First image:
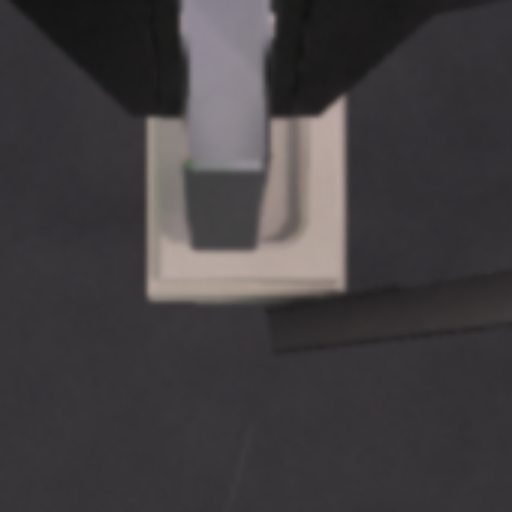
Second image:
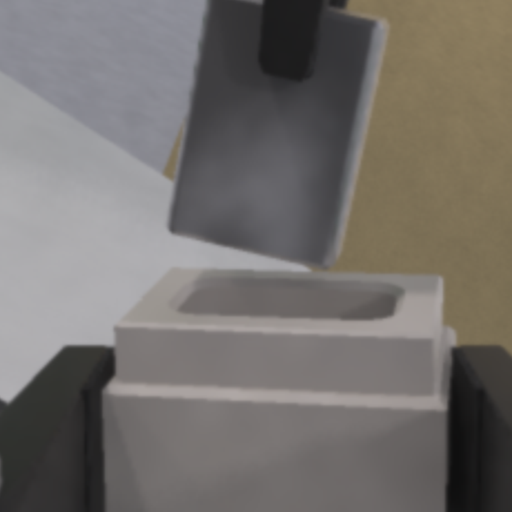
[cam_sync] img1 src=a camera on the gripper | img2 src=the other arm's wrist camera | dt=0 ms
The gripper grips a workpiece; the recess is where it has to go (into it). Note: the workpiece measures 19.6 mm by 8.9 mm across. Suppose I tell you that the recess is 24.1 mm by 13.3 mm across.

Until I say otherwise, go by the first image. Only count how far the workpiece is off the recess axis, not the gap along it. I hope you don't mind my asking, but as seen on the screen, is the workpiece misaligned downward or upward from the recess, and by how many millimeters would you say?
Downward, 4 mm
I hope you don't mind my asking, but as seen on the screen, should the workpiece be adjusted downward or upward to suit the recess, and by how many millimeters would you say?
Upward, 4 mm
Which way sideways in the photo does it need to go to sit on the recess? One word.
right
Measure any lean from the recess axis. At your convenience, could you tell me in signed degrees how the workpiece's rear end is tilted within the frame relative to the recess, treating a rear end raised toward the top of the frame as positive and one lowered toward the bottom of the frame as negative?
+12°
